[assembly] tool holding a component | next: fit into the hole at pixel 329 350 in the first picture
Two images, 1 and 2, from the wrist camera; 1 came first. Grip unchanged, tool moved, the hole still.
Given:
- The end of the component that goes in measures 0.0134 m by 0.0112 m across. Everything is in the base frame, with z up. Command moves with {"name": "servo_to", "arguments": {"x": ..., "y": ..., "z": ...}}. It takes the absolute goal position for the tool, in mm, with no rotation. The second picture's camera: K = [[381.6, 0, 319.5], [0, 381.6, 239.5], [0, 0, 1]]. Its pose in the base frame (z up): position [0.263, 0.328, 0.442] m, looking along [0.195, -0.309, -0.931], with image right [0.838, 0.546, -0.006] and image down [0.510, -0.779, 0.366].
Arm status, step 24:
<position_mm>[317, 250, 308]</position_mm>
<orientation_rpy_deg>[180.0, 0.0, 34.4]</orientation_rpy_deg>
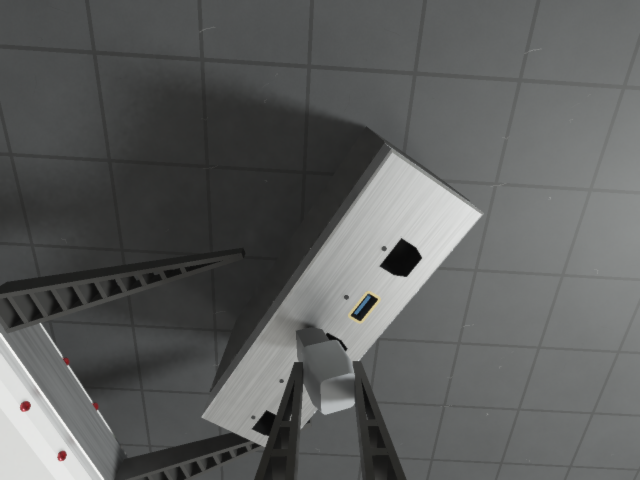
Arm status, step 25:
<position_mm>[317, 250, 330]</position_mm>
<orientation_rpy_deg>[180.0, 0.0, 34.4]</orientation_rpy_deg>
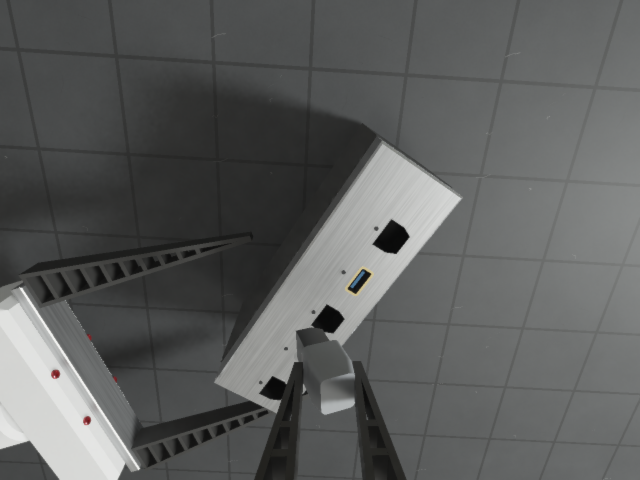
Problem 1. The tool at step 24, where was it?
[317, 250, 308]
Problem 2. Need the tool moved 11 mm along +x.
{"name": "servo_to", "arguments": {"x": 328, "y": 250, "z": 330}}
